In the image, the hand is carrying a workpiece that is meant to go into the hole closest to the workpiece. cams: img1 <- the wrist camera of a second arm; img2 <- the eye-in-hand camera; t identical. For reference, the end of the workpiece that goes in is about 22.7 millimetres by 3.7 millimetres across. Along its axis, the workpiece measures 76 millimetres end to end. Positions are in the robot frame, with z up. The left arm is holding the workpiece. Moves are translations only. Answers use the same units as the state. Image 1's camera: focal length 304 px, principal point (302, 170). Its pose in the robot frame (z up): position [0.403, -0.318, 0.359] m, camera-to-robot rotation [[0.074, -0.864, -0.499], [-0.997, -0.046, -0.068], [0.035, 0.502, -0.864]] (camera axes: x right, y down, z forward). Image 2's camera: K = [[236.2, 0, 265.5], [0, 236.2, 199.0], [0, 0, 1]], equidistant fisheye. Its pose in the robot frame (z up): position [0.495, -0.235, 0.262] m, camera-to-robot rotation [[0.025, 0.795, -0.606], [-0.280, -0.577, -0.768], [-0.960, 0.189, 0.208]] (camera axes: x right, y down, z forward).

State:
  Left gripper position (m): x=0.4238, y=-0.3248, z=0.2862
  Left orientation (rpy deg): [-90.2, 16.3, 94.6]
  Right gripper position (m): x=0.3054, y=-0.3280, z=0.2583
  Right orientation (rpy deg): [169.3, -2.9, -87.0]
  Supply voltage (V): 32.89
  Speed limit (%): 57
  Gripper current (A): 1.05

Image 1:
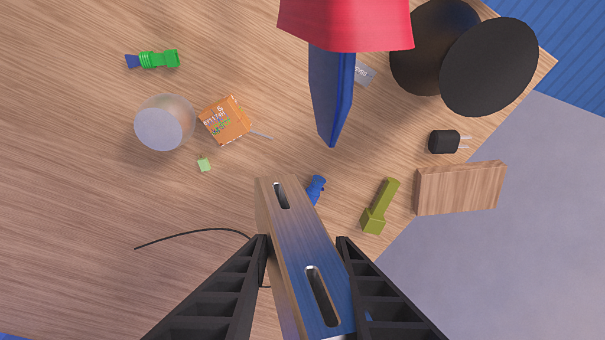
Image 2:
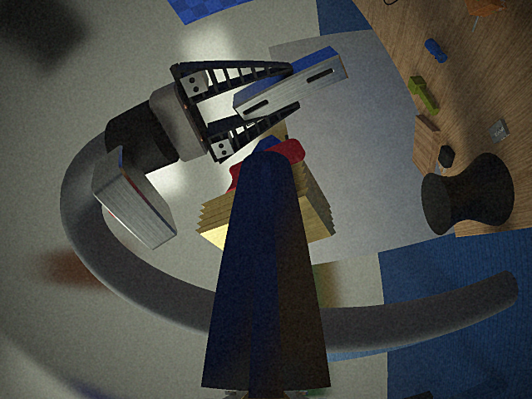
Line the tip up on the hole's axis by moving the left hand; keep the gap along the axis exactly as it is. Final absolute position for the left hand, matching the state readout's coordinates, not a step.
x=0.4241, y=-0.3275, z=0.2929
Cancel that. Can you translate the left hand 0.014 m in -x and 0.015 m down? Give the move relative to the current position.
x=-0.0140, y=0.0000, z=-0.0150
